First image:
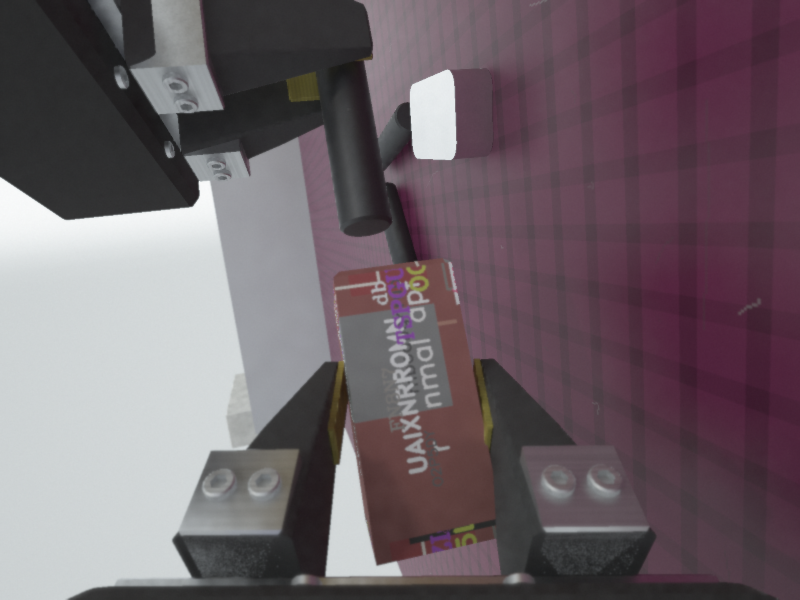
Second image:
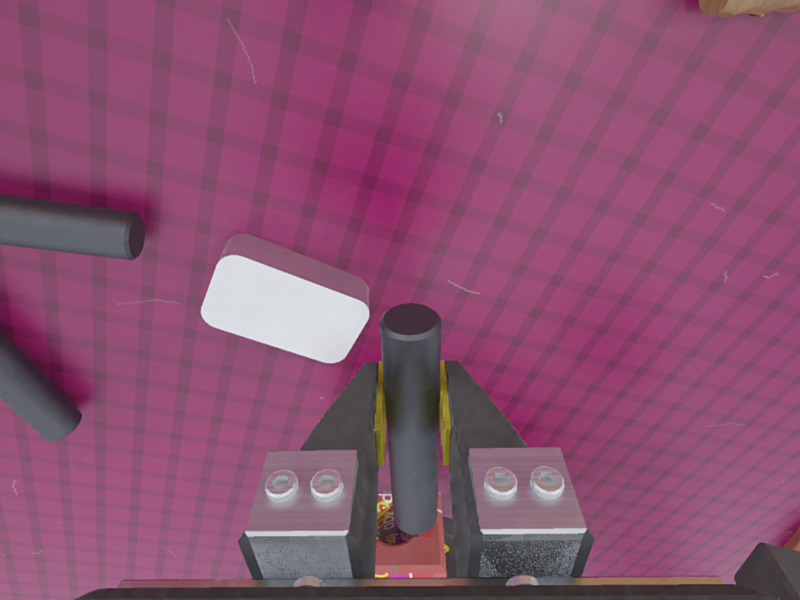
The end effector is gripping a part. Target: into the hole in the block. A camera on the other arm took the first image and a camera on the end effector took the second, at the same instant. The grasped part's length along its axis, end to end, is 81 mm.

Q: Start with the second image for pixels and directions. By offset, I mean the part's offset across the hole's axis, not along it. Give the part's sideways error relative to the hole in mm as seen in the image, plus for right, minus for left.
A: +7.6 mm
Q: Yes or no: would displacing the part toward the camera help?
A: No
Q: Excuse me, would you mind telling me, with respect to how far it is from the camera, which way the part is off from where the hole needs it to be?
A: Too near the camera
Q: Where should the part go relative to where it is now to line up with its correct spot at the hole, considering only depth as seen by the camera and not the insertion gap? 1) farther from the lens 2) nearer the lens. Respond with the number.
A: 1
